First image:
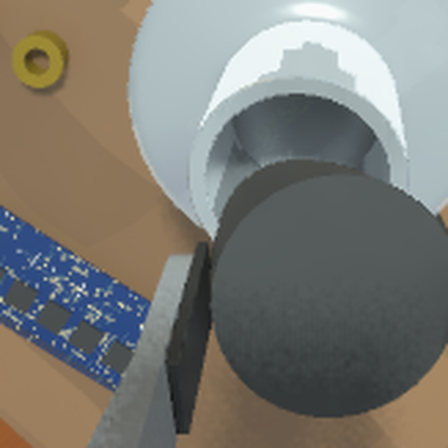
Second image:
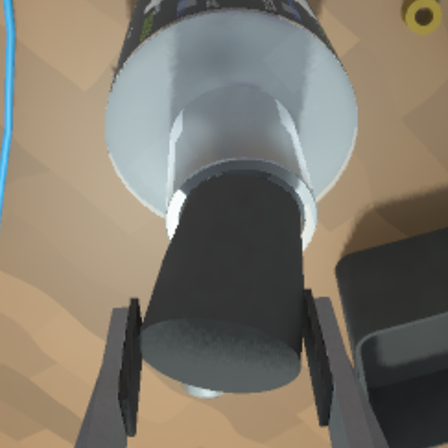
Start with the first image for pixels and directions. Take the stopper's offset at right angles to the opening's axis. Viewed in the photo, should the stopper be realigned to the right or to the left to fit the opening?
Left
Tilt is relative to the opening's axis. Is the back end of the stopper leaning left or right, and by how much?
Right, 9°
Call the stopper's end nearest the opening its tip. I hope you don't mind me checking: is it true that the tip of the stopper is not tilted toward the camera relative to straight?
Yes
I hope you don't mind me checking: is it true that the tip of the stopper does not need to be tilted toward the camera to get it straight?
No
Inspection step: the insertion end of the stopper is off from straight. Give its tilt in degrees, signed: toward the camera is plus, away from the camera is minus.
-15°
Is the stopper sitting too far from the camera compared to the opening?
Yes
